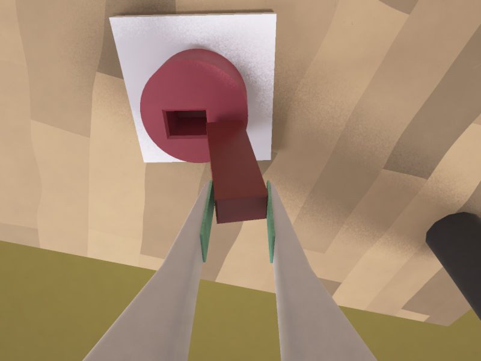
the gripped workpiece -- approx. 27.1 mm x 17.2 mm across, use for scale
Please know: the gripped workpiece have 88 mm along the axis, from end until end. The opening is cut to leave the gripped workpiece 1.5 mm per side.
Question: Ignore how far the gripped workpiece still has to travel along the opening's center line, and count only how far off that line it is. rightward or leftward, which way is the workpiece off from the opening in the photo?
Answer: rightward

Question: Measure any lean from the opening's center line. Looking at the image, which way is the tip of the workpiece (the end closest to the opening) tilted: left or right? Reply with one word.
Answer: left

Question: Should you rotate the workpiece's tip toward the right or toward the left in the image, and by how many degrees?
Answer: Toward the right, 9°

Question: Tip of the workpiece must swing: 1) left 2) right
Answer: 2
